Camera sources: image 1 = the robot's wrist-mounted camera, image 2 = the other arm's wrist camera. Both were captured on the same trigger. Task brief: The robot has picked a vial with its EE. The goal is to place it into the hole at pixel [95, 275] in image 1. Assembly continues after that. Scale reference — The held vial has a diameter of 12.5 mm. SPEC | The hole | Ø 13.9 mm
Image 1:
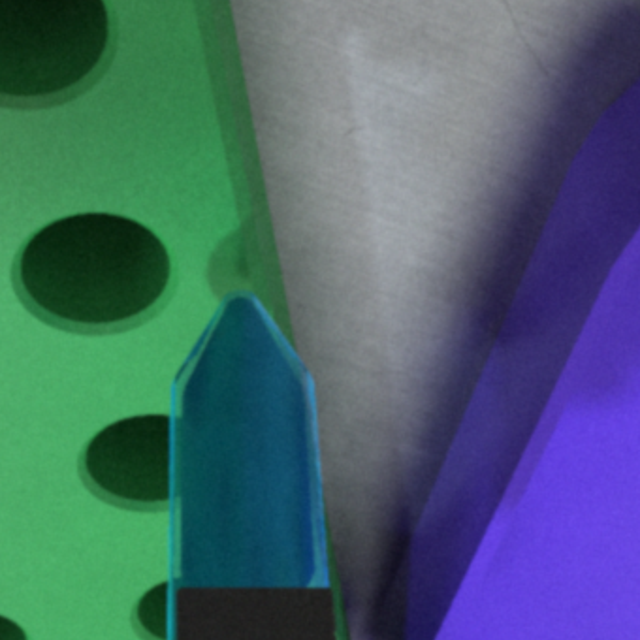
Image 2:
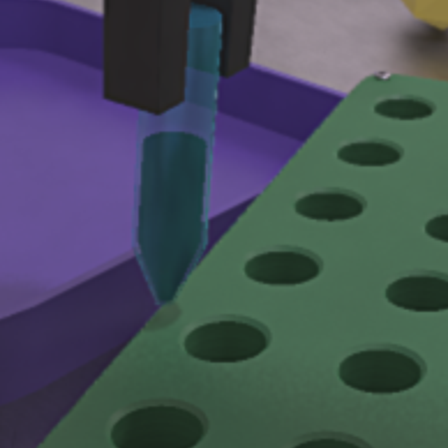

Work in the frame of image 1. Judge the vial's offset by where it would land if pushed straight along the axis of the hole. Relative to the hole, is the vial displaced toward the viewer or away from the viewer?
Away from the viewer
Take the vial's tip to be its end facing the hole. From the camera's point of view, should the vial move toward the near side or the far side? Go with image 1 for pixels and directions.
Toward the near side.
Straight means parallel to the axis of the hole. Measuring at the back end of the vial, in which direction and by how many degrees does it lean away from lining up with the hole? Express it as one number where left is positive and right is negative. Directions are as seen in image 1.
+3°
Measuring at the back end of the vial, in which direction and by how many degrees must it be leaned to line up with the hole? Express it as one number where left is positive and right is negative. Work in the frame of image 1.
-3°
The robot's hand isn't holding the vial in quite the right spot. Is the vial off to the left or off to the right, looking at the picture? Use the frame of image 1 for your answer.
It's off to the right.
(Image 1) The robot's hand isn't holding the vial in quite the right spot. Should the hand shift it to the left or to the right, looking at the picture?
It should shift it to the left.
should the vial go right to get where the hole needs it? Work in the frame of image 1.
no
